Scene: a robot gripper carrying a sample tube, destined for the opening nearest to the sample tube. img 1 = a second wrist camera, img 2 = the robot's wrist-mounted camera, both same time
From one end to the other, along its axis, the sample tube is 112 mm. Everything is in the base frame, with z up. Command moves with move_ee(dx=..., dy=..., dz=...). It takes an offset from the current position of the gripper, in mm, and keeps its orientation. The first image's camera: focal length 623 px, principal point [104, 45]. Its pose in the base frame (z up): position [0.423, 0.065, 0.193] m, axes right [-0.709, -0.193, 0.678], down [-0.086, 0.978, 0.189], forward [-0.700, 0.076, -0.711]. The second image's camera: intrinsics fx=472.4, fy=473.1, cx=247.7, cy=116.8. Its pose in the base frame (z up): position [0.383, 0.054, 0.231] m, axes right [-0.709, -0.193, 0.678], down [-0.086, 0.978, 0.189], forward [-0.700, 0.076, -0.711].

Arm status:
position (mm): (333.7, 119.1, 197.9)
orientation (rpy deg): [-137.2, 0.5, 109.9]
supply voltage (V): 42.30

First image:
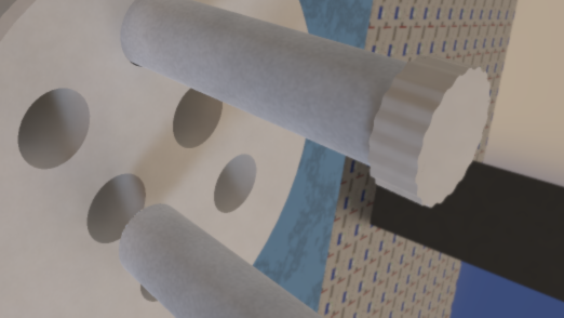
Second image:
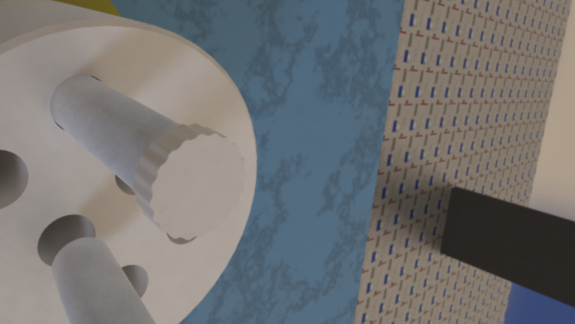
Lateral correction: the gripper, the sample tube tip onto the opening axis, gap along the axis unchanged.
move_ee(dx=1.0, dy=-1.7, dz=0.1)
